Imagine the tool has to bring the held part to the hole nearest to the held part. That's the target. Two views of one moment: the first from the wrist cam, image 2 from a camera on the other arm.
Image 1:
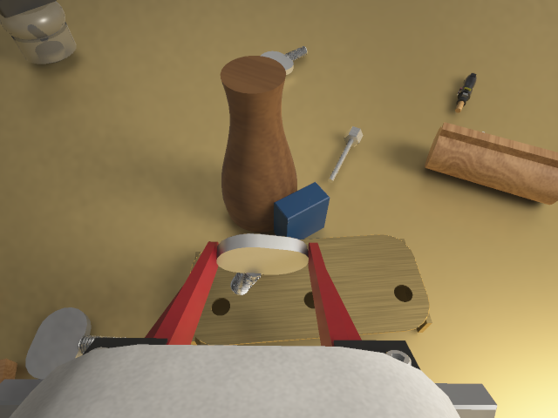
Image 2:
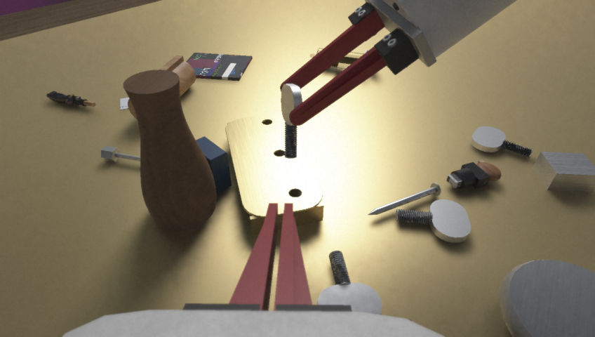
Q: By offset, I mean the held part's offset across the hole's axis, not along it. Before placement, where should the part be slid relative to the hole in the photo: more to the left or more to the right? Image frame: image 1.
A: It should be slid more to the left.
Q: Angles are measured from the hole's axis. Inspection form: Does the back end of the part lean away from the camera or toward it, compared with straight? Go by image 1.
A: The back end leans 11° toward the camera.
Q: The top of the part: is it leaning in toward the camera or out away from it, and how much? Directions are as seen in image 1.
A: In toward the camera, 11 degrees
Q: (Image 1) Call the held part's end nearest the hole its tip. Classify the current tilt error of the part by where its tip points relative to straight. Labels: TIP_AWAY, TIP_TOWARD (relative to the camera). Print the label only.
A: TIP_AWAY
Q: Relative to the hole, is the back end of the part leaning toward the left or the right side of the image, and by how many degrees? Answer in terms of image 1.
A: Toward the right side, 17 degrees
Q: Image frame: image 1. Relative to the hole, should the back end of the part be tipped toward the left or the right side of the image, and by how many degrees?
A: Toward the left side, 17 degrees
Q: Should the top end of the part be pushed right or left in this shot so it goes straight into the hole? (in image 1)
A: Left.
